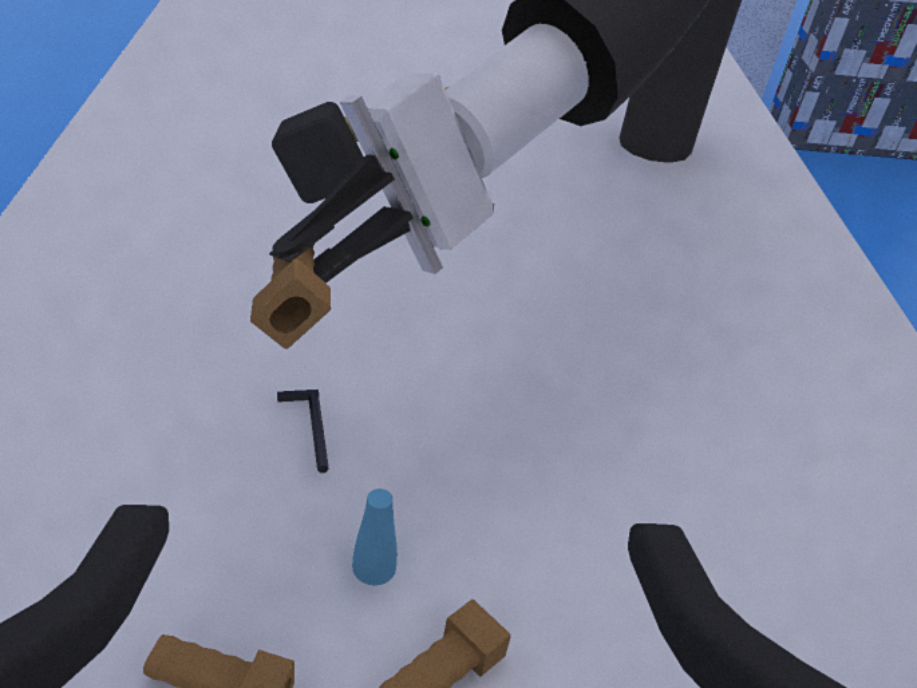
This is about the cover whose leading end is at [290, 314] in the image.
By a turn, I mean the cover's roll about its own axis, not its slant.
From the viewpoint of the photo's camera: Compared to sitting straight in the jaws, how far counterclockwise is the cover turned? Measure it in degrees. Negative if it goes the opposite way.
19.1
